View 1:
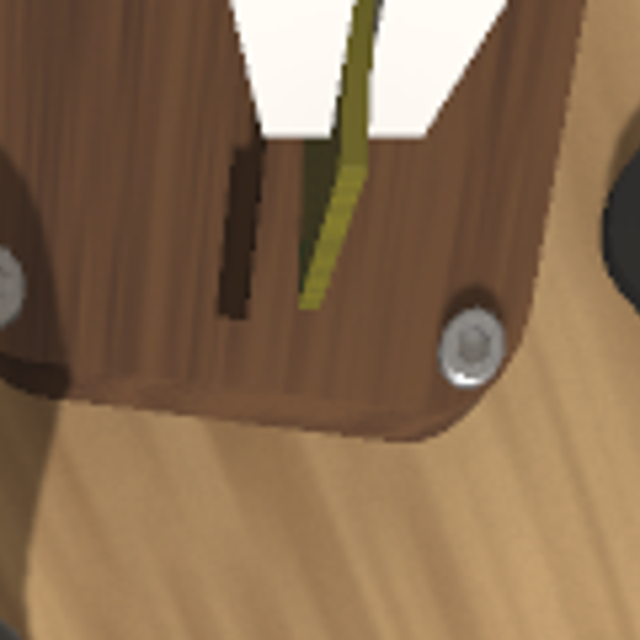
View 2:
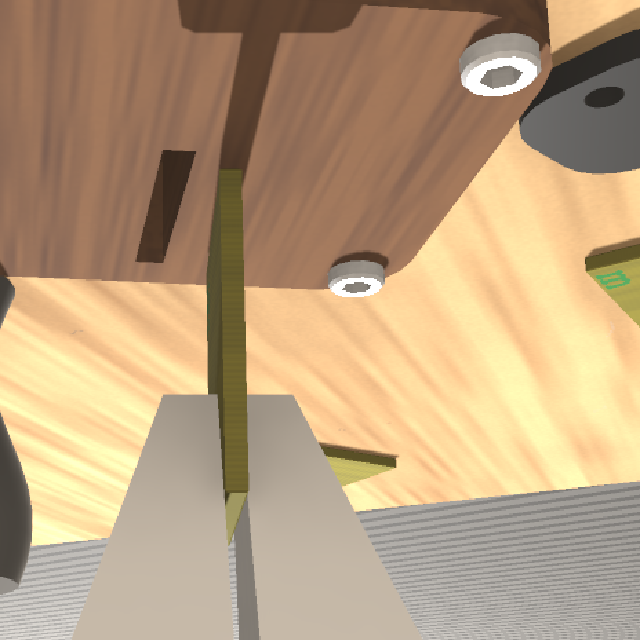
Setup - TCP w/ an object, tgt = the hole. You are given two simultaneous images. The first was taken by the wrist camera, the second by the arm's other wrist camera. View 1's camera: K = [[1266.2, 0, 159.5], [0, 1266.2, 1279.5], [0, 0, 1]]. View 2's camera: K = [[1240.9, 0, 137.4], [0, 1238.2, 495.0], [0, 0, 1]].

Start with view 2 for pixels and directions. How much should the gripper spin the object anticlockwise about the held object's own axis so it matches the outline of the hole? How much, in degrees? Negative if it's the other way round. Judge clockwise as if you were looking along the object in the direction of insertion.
-6
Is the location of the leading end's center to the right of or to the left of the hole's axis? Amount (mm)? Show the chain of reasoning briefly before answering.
Leading end at (222, 224), hole at (162, 211)
Gap along the axis ≈ 1.4 mm
Pushed straight in, it lands at (222, 212)
Its miss has a component of 59.2 px to the right
Scale that way ≈ 9.54 px/mm
Offset = 59.2 / 9.54 = 6.2 mm
So: 6.2 mm right
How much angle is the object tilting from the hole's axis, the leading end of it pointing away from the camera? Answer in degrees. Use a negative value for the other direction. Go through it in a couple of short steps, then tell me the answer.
Leading end at (222, 224)
30 mm back along its center line: (227, 502)
If it were straight, that would be at (227, 502)
The difference has a component of 0.0 px nearer to the camera
At about 2.4 px/mm, that's 0.0 / 2.4 = 0.0 mm
Its back end leans asin(0.0 / 30) = 0° that way
So: 0
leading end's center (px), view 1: (313, 158)
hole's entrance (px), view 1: (247, 162)
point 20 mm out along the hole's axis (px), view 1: (263, 55)
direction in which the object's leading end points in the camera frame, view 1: [0.00, -0.38, 0.93]
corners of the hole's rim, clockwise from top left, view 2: (162, 149), (196, 151), (163, 262), (135, 261)
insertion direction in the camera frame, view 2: [0.00, -0.97, 0.24]
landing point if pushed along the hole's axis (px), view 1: (311, 165)
